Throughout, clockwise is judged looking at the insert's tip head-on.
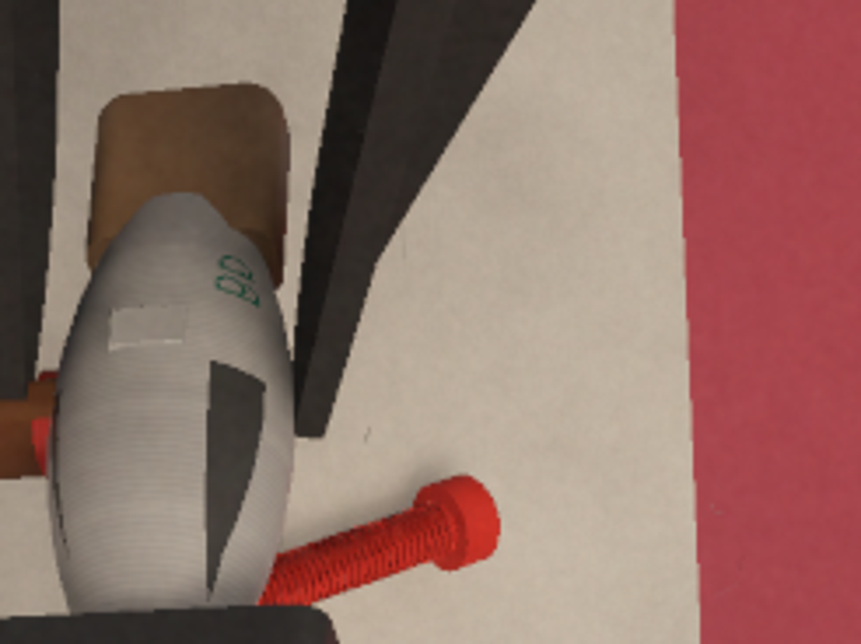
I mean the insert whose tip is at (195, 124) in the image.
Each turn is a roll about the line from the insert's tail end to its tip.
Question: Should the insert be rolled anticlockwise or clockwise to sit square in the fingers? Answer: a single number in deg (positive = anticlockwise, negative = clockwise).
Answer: 17
